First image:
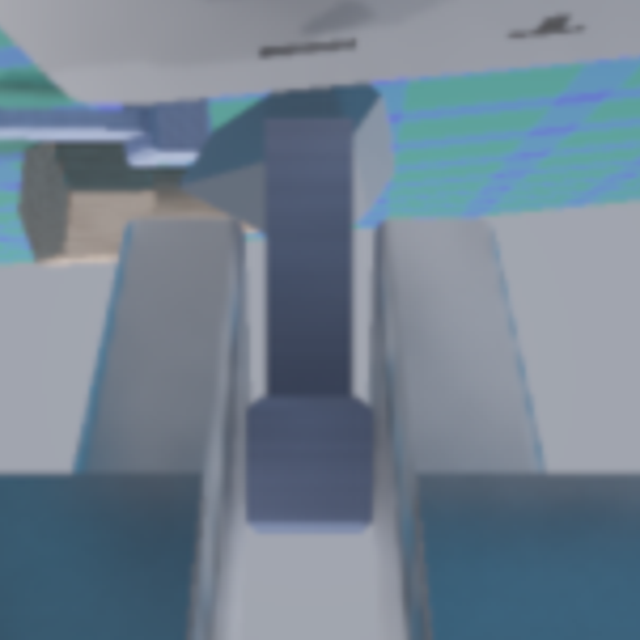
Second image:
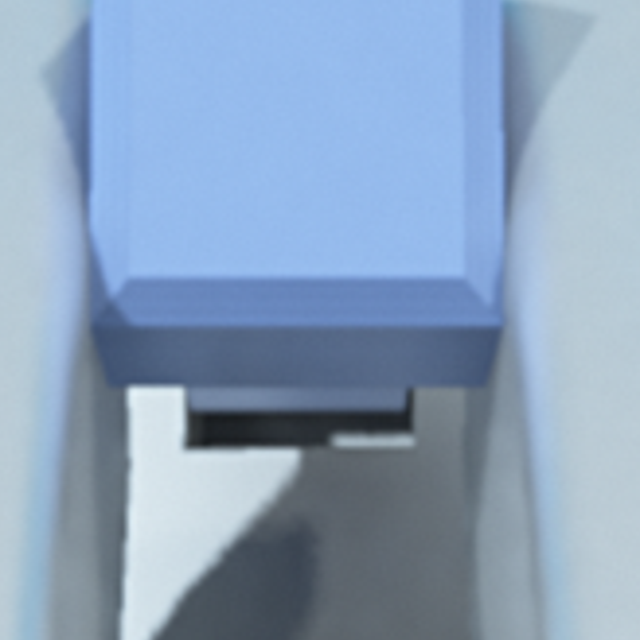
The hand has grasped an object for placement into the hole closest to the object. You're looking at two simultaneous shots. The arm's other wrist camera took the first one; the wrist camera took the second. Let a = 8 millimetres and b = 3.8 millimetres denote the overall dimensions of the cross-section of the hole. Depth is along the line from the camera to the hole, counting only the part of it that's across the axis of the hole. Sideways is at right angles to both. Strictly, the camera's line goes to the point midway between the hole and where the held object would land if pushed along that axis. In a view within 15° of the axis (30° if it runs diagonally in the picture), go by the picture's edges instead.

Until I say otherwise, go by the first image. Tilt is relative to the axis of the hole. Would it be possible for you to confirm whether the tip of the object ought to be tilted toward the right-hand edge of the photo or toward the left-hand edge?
It ought to be tilted toward the left-hand edge.

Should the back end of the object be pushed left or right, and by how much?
Right, 5°

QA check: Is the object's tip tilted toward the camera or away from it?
The tip is tilted 4° away from the camera.

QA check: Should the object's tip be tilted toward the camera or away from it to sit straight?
The tip should be tilted 4° toward the camera.

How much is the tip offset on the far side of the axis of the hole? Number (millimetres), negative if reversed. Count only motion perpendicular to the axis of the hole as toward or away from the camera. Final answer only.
-0.6

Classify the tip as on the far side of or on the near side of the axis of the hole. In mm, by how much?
Near side, 0.6 mm

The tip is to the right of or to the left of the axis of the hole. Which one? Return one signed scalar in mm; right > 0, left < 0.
-0.5

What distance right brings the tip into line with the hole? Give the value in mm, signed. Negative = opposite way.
0.5
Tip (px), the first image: (309, 122)
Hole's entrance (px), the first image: (308, 49)
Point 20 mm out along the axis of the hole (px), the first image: (331, 288)
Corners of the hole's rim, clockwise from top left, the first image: (259, 48), (357, 39), (355, 49), (261, 58)
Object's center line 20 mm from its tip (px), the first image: (309, 362)
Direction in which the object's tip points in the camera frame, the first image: [0.00, -1.00, 0.04]
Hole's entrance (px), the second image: (299, 393)
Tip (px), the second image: (296, 364)
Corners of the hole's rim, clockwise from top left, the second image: (187, 344), (412, 339), (412, 444), (185, 448)
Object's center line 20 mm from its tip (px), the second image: (296, 237)
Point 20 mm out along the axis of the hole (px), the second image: (235, 230)
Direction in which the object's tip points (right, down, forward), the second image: [0.00, 0.18, 0.98]
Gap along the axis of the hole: 6.1 mm
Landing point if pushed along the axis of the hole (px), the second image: (313, 408)
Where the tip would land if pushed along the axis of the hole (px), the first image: (302, 48)

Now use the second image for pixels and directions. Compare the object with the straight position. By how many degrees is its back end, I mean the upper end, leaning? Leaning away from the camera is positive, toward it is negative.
-6°
